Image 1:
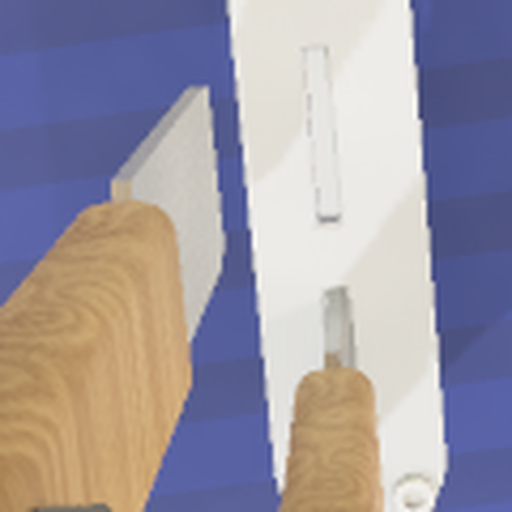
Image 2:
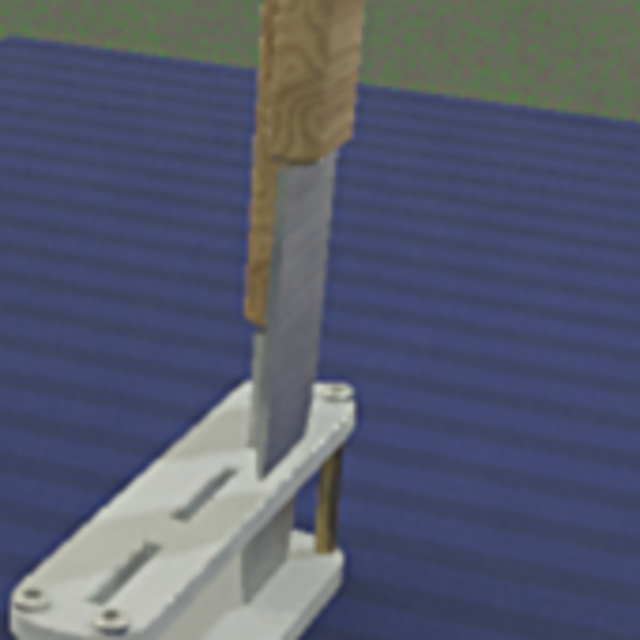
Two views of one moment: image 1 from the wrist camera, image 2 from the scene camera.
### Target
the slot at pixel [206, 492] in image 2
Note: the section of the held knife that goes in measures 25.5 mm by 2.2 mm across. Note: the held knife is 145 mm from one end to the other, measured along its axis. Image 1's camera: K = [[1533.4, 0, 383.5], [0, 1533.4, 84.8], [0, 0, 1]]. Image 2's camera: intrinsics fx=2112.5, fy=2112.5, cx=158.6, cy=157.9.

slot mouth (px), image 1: (321, 137)
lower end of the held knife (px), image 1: (212, 165)
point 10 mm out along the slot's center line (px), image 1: (319, 152)
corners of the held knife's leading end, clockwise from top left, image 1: (200, 87), (207, 86), (223, 242), (216, 243)
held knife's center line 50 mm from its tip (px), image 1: (155, 265)
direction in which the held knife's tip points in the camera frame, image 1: [0.02, -0.17, 0.99]
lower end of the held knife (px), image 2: (281, 458)
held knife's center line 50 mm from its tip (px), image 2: (303, 218)
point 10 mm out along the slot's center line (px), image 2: (208, 446)
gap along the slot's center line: 11 mm
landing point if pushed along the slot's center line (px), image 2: (278, 508)
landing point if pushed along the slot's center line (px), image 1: (219, 149)

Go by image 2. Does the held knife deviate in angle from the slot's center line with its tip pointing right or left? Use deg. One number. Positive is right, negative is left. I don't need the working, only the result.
-1.2

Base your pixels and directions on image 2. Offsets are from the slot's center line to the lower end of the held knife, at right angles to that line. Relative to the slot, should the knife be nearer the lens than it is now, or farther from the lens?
Farther

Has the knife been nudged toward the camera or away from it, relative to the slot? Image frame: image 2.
Toward it

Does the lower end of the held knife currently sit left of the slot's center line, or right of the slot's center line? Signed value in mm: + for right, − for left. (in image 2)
+14

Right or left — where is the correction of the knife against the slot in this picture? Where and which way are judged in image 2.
Left

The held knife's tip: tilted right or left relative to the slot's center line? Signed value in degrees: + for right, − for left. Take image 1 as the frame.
+1.4

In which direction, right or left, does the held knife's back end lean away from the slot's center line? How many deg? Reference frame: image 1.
left, 1.4 degrees
